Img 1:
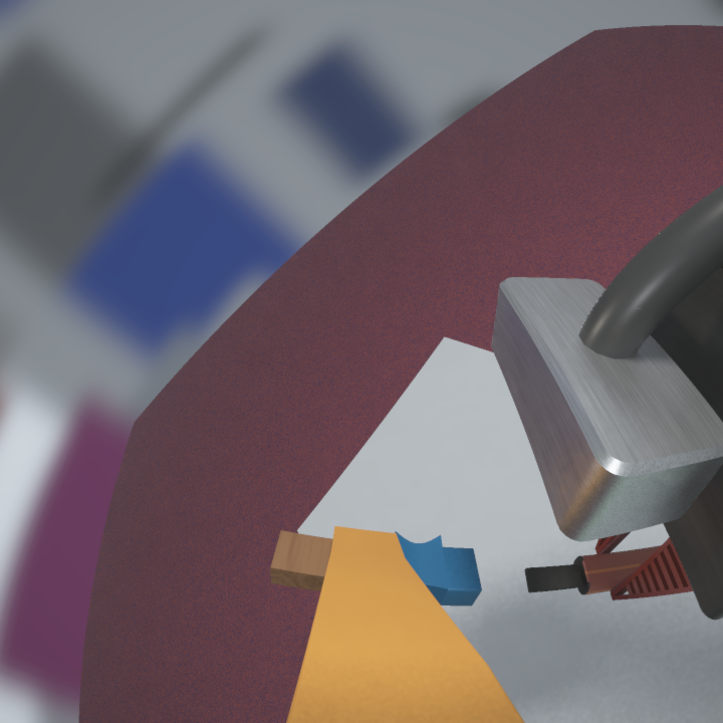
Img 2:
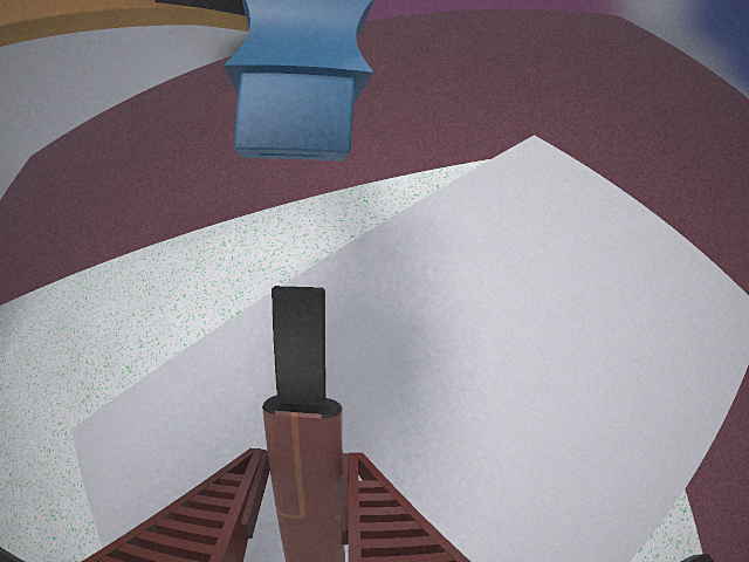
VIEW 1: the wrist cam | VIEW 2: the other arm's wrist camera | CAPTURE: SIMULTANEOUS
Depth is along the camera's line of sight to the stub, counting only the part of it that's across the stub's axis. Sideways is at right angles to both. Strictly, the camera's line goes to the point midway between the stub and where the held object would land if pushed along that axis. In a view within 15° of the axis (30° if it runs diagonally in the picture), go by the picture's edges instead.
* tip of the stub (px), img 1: x=526, y=580
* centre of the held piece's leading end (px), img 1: x=473, y=576
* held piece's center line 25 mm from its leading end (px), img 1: x=400, y=573
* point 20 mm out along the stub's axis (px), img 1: x=476, y=582
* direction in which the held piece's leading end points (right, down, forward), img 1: [0.99, 0.14, 0.01]
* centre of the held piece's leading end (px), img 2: x=292, y=155
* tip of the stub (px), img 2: x=298, y=287
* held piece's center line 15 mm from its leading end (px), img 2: x=298, y=71
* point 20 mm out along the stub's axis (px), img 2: x=299, y=177
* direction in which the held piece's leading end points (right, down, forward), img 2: [-0.05, 0.98, 0.18]
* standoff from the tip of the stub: 23.1 mm
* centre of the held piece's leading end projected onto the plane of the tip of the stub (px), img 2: x=290, y=292
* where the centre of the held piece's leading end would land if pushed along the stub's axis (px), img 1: x=533, y=574
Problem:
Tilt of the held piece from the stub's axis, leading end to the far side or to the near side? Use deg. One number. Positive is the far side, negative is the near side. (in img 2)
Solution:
1
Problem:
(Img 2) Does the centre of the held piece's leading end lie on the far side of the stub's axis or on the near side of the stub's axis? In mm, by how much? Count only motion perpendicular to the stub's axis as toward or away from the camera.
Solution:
near side, 5.3 mm
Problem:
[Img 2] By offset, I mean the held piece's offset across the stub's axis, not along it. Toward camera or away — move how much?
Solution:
5.3 mm away from the camera.
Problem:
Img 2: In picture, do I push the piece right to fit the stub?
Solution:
Yes
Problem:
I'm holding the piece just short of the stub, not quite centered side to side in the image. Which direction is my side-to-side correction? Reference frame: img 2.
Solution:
Rightward.
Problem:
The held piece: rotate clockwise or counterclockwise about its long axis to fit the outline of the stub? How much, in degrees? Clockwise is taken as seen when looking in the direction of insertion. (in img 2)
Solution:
clockwise, 14°
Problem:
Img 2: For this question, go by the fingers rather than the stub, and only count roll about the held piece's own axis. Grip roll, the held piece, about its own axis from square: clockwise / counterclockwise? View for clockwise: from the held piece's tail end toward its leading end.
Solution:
clockwise
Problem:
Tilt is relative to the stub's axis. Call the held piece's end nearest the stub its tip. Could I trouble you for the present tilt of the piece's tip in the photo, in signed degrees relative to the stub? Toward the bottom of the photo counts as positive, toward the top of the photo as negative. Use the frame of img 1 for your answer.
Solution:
+2°
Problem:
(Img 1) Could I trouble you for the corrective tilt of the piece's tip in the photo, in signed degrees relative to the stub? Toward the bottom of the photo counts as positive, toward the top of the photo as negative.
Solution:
-2°
